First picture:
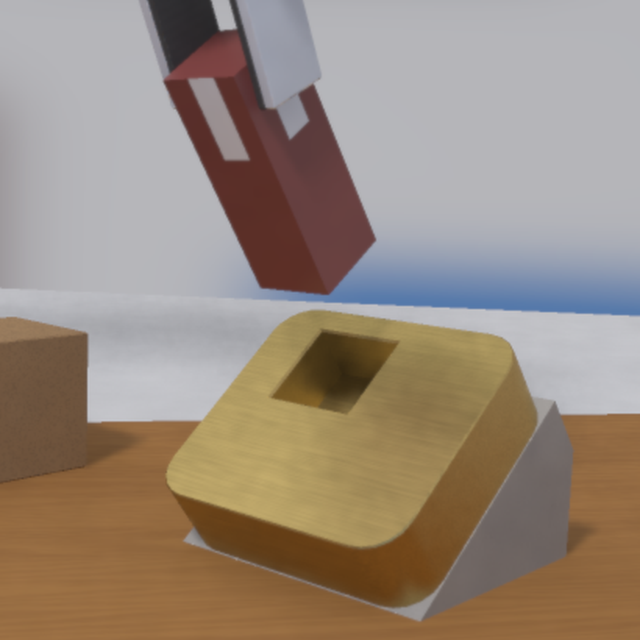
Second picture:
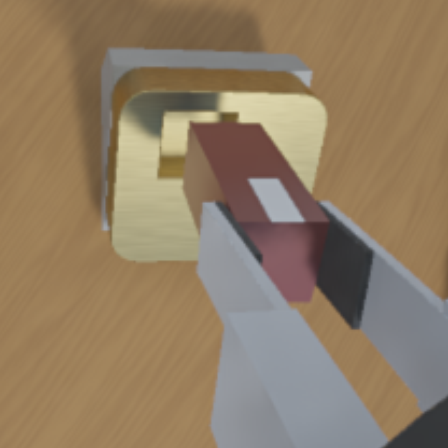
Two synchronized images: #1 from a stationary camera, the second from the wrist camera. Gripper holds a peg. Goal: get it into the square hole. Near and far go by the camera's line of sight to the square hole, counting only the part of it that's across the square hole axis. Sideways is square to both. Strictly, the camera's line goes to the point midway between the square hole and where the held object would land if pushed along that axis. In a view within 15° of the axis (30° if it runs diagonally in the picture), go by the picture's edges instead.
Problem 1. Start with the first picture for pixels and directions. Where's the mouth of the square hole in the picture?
(333, 369)
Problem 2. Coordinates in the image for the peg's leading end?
(318, 264)
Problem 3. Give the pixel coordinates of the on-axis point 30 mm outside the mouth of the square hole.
(295, 293)
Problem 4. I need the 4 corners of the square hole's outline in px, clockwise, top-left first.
(320, 330), (397, 342), (347, 412), (270, 396)
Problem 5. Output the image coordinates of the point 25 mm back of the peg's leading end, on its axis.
(286, 191)
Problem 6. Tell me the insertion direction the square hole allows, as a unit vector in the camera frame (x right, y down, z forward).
[0.41, 0.73, 0.55]
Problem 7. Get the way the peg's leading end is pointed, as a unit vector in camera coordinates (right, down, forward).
[0.39, 0.77, 0.51]
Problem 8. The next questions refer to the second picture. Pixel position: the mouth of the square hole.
(197, 146)
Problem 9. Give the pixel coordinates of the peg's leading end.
(221, 156)
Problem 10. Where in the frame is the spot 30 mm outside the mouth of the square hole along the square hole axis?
(214, 185)
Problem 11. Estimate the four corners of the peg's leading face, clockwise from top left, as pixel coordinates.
(188, 121), (260, 122), (251, 189), (182, 188)
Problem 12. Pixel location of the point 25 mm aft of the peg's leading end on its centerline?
(238, 188)
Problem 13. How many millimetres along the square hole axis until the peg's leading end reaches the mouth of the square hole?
30.6 mm
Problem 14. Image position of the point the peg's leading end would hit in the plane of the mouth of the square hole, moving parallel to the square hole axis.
(202, 118)
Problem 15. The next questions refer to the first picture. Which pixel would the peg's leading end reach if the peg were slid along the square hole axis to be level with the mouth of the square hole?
(355, 341)
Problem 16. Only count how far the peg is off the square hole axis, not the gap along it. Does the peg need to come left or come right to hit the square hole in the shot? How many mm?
Left, 9.4 mm
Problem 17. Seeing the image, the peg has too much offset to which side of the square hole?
The right
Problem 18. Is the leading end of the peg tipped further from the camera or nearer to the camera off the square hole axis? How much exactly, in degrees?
3 degrees nearer
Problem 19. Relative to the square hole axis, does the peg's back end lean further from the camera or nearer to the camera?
further
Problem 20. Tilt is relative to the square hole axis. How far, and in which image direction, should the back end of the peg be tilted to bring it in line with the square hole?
2° to the left
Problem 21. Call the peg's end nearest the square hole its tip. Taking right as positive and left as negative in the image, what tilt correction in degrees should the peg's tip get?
2°
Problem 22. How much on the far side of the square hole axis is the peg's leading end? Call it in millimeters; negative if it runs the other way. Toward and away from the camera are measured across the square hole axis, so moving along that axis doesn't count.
+7.3
